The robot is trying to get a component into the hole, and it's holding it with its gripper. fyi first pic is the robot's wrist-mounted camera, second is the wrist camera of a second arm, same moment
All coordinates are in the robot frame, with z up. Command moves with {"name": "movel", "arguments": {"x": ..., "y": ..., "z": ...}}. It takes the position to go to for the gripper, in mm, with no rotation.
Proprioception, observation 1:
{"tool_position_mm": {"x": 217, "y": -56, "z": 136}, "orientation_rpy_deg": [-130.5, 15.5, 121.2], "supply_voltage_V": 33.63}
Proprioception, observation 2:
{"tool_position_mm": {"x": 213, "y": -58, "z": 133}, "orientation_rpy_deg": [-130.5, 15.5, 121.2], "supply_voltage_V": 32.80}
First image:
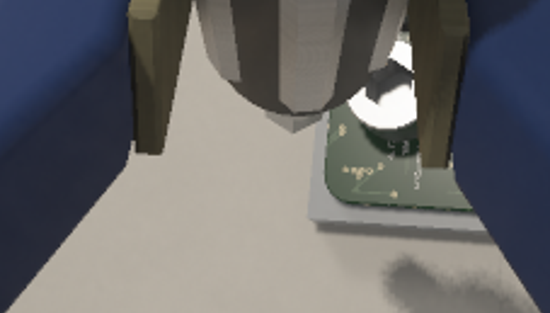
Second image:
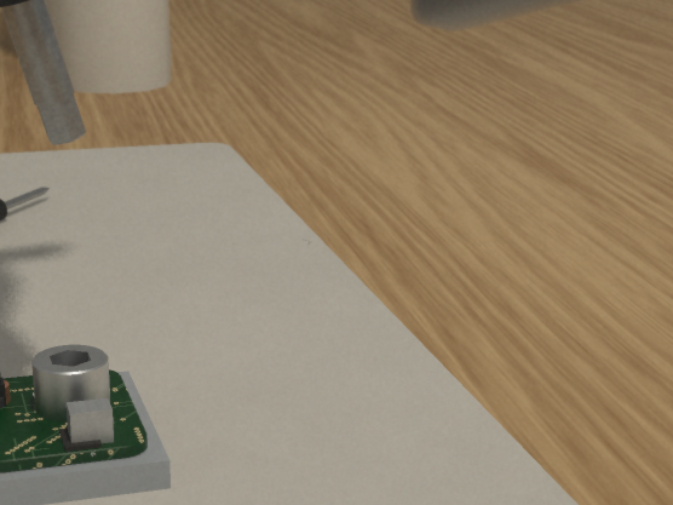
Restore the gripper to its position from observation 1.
{"name": "movel", "arguments": {"x": 217, "y": -56, "z": 136}}
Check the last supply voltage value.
32.80 V
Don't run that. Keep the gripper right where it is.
{"name": "movel", "arguments": {"x": 213, "y": -58, "z": 133}}
